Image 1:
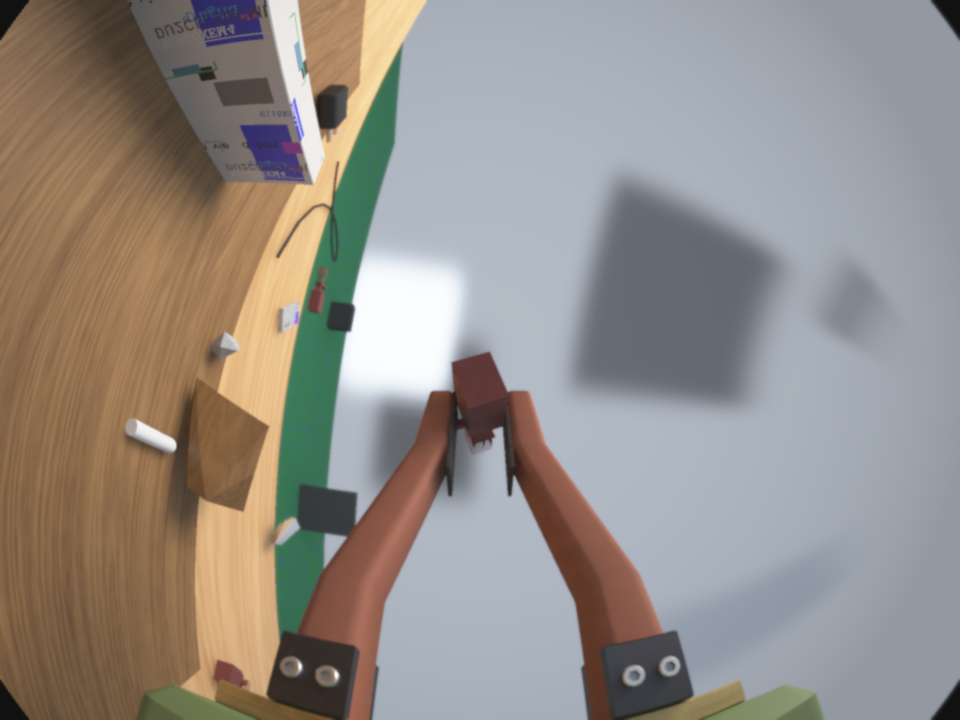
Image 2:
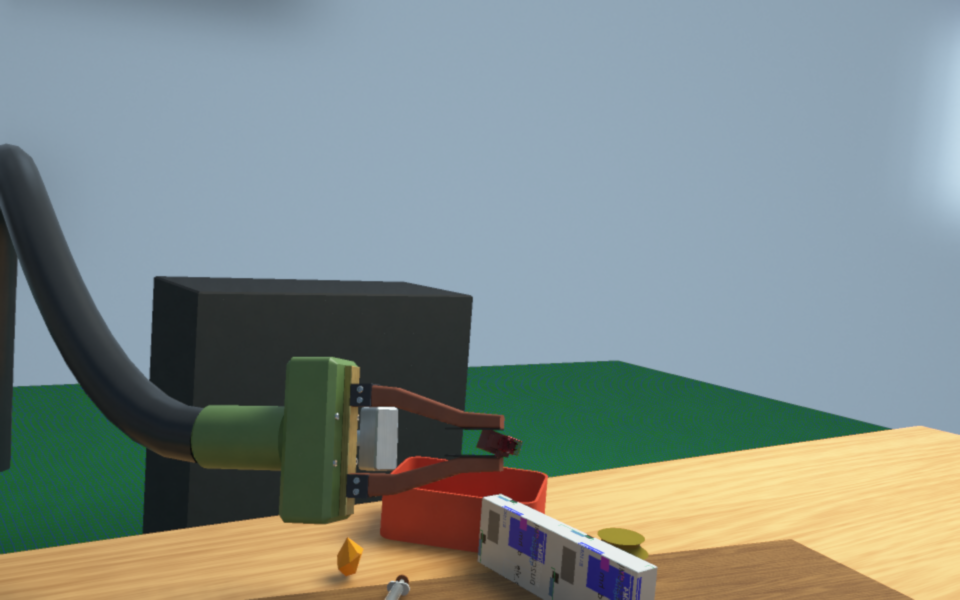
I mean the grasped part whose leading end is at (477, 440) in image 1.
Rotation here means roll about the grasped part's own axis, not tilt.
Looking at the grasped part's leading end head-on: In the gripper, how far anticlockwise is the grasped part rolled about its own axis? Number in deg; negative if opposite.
-19

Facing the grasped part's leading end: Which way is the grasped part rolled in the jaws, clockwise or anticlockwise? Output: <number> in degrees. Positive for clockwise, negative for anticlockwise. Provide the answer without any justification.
19

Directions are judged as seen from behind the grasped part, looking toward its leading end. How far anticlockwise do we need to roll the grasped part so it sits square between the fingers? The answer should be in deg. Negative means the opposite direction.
-19
